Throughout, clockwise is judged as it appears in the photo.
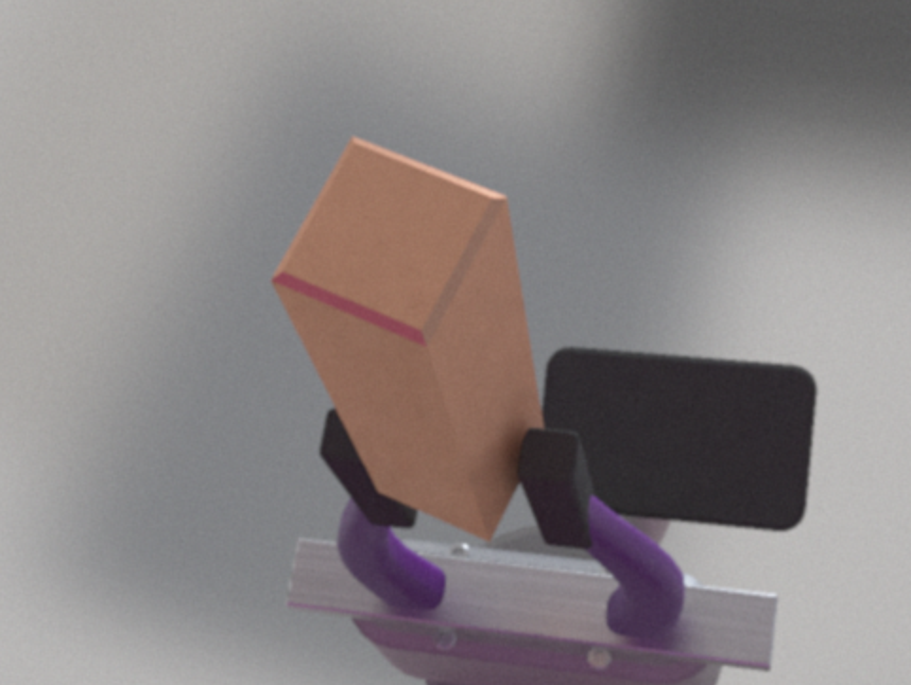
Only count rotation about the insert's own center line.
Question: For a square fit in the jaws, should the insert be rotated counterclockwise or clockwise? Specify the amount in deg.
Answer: Counterclockwise, 17°
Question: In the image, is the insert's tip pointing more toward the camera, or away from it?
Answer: Toward
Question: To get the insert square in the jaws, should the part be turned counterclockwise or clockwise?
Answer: Counterclockwise
